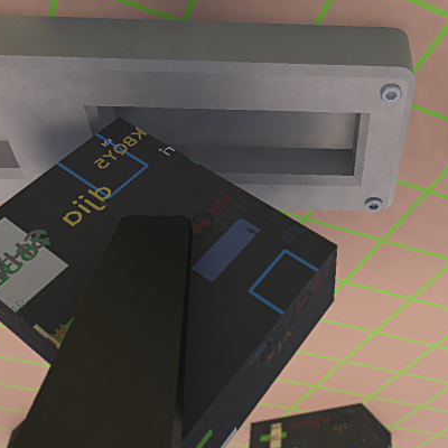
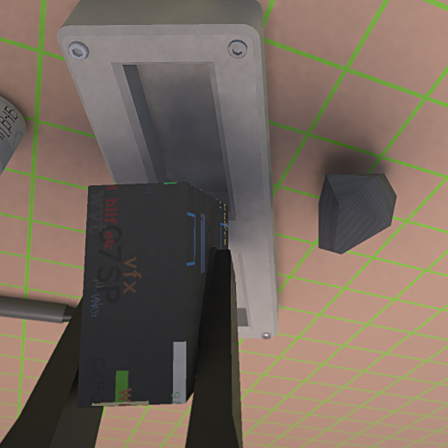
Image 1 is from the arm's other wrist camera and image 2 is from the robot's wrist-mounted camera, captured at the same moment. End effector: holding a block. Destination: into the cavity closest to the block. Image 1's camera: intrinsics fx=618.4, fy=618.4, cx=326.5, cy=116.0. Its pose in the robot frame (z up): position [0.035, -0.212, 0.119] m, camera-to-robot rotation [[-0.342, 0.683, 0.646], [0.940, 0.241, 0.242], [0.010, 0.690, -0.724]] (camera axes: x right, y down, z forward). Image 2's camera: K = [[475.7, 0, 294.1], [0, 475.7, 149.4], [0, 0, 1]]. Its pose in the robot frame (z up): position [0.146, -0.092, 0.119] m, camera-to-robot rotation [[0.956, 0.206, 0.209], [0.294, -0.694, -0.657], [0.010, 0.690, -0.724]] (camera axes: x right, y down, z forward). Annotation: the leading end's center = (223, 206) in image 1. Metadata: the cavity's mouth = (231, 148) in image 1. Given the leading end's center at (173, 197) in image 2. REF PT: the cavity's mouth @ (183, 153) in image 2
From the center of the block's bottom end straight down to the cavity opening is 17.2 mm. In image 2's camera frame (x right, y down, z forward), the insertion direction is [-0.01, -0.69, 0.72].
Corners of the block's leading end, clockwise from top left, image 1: (119, 116), (337, 245), (334, 300), (137, 176)
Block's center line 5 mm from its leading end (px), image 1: (208, 221)
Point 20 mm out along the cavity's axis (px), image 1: (222, 216)
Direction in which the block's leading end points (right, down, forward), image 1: [0.56, -0.57, 0.60]
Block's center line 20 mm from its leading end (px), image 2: (172, 273)
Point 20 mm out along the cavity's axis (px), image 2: (171, 205)
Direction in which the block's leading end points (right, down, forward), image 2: [-0.04, -0.98, 0.20]
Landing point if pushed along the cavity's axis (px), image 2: (183, 153)
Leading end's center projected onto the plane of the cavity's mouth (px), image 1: (231, 148)
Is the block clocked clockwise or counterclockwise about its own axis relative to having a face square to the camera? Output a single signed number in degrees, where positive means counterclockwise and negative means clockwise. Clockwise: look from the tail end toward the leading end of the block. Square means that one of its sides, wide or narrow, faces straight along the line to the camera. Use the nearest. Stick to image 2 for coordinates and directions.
14.5
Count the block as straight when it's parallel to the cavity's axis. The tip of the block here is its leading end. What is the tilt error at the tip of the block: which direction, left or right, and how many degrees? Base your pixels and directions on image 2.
Left, 11.8°
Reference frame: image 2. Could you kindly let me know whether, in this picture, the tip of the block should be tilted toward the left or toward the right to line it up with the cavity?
The tip should be tilted toward the right.
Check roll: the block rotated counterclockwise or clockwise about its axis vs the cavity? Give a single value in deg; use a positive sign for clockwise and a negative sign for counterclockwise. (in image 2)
-1.0
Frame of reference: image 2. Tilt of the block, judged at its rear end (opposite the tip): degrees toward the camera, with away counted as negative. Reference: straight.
-33.0°
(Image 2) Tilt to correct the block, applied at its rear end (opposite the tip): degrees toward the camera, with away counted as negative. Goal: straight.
33.0°
